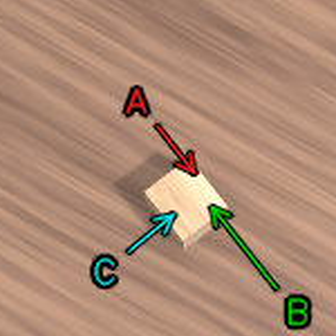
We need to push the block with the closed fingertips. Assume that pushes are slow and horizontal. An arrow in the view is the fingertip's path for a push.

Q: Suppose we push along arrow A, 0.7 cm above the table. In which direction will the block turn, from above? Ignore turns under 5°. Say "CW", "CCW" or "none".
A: CW
